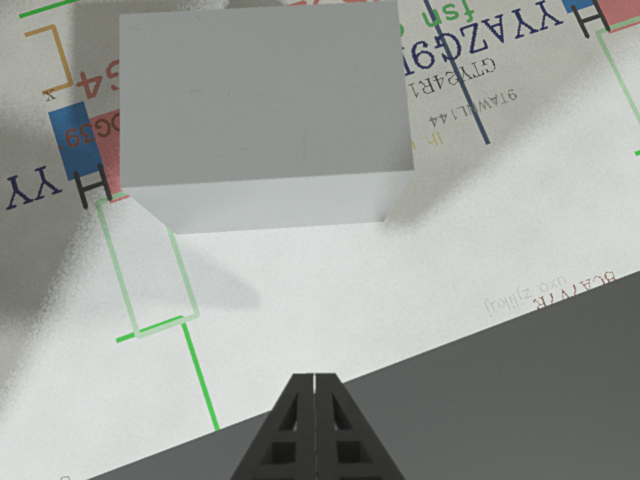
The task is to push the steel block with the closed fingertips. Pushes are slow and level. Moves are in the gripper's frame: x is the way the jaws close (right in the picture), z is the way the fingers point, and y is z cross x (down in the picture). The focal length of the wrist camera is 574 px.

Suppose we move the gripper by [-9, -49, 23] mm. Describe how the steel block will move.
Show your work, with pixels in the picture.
The push goes from [314, 382] to [275, 153].
In the picture, it goes mostly up.
The center of mass is at [271, 133]. Projected to the push's height, it's at [269, 123].
The push's line passes through the center of mass.
Pushing up, through the center of mass, slides it with almost no turn.
Answer: It slides along with almost no turn.

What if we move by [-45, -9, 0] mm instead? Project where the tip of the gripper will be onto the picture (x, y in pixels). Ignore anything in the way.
[110, 347]

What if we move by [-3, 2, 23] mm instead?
[302, 346]

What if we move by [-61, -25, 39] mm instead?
[92, 235]
